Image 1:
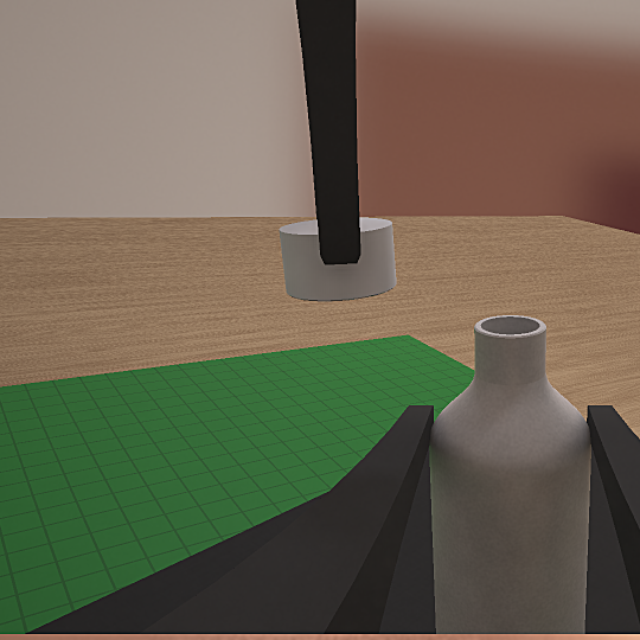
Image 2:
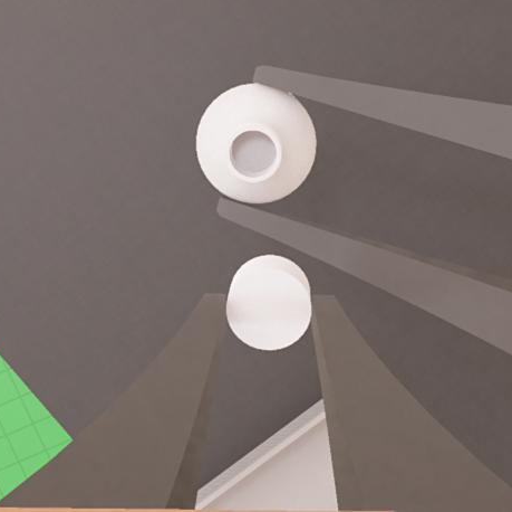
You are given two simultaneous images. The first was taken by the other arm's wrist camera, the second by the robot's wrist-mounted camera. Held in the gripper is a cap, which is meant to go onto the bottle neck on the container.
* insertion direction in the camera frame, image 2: [0.01, -0.19, 0.98]
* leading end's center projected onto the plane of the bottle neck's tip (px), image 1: (346, 347)

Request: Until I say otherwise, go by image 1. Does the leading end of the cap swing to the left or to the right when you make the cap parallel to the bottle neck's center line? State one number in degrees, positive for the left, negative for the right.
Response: 1.3

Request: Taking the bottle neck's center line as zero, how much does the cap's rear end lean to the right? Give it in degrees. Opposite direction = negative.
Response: -1.3

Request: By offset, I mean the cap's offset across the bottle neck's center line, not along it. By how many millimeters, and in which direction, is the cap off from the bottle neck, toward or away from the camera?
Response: 10.1 mm toward the camera

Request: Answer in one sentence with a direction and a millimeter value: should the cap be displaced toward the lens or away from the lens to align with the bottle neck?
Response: It should be displaced 10.1 mm away from the lens.
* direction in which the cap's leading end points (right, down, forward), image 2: [0.03, -0.20, 0.98]
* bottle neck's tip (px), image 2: (253, 154)
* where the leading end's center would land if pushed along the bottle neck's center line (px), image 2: (270, 279)
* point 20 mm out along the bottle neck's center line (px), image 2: (249, 163)
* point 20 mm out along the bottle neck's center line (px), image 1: (510, 229)
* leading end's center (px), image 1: (342, 288)

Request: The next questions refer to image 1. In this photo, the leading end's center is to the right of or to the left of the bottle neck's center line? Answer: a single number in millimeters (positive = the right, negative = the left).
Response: -32.2

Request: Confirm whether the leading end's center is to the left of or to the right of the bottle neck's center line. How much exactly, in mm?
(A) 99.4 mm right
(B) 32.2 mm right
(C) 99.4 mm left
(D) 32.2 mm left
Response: D
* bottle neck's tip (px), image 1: (510, 325)
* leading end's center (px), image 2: (270, 293)
